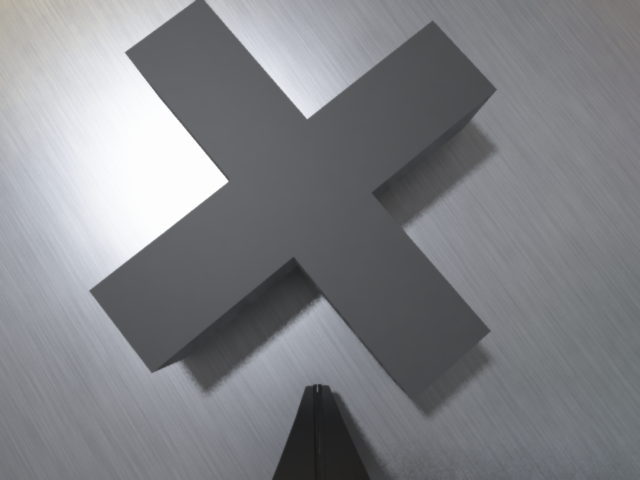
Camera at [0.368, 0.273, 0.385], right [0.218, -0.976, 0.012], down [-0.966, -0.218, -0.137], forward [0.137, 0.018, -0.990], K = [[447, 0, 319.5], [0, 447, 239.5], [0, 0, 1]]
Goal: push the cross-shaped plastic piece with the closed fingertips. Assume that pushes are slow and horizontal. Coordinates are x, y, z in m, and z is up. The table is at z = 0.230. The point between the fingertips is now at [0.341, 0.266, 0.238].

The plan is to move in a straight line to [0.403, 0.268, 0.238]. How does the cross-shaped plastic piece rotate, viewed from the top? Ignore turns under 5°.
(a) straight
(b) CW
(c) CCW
c
